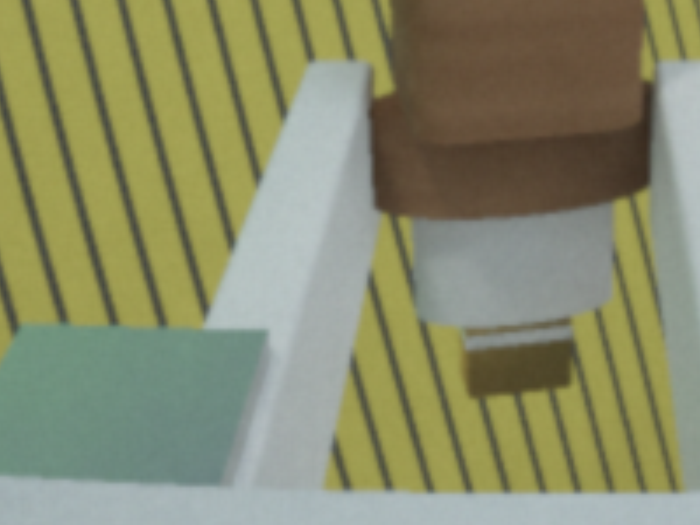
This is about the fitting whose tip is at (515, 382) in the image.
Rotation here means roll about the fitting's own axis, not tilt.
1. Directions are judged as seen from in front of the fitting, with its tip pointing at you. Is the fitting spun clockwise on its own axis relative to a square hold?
Yes
